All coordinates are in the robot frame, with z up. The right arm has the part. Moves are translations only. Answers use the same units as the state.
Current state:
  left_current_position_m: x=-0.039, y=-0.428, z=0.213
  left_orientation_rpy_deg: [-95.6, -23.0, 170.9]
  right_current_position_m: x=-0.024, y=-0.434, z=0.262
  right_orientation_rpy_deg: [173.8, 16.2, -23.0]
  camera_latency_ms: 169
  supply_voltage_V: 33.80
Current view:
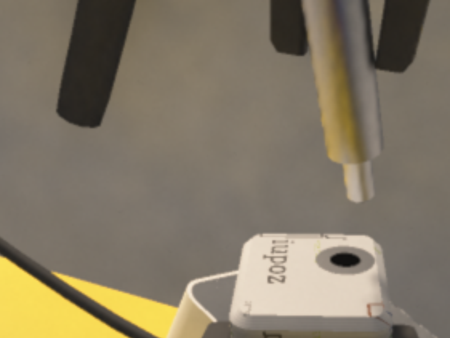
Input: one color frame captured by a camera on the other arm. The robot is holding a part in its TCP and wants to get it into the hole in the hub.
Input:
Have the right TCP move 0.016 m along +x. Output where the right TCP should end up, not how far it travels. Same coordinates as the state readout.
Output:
x=-0.008, y=-0.434, z=0.262
